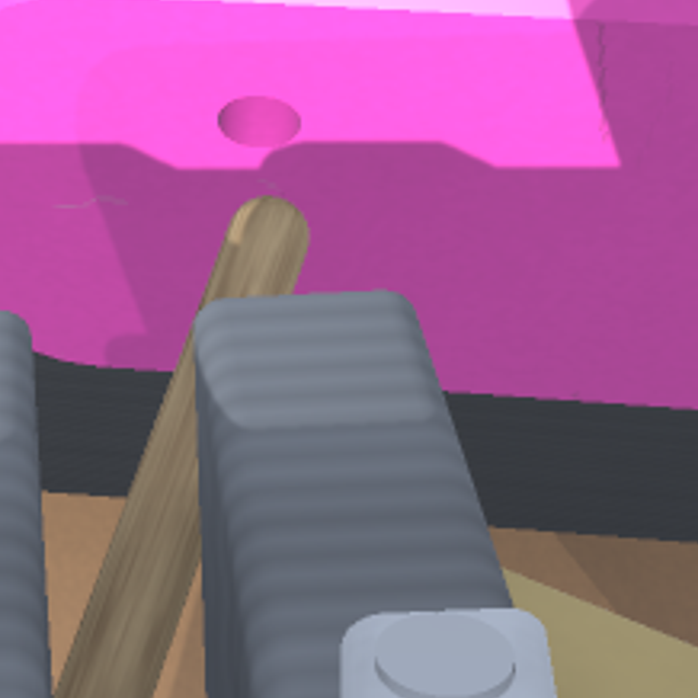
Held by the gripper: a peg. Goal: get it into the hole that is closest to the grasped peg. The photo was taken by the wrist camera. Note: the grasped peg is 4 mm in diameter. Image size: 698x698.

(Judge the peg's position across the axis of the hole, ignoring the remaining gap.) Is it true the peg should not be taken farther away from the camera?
No
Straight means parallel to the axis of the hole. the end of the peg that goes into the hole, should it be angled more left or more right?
left
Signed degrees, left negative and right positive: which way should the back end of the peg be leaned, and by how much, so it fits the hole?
+14°
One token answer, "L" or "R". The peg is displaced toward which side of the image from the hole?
R
